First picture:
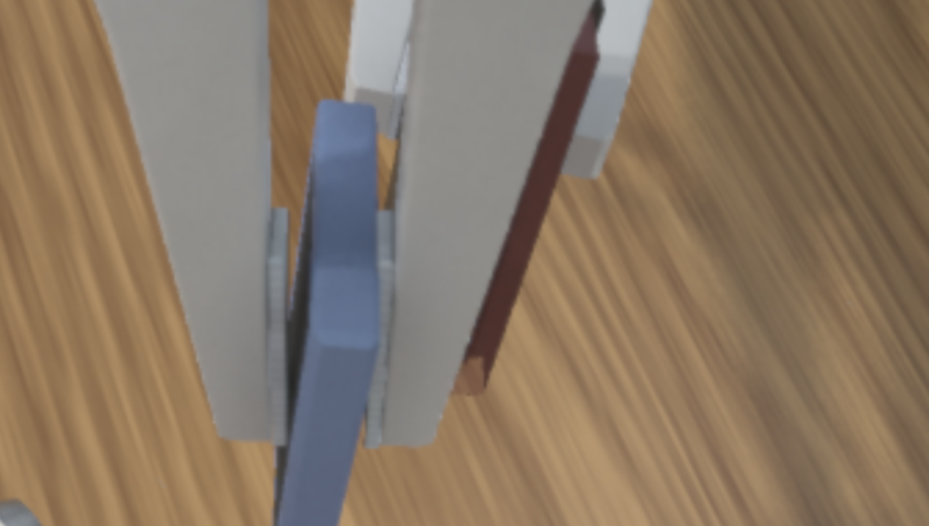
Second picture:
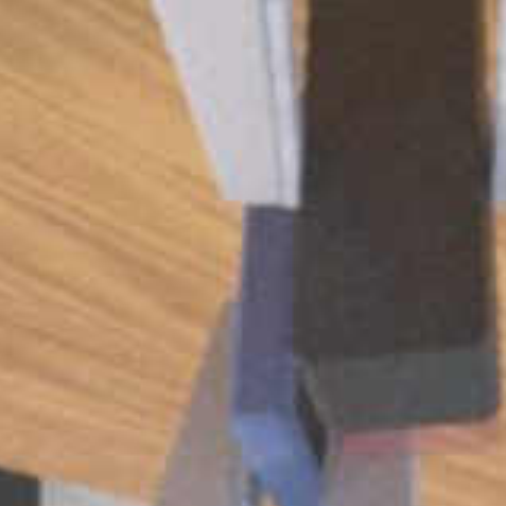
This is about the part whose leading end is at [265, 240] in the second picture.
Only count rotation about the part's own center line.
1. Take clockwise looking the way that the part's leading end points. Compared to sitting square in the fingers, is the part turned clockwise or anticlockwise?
Clockwise
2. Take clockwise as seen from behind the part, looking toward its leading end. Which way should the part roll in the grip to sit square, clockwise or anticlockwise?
Anticlockwise
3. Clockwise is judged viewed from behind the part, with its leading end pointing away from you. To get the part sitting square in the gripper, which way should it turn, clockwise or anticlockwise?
Anticlockwise
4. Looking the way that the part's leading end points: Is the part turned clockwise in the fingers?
Yes
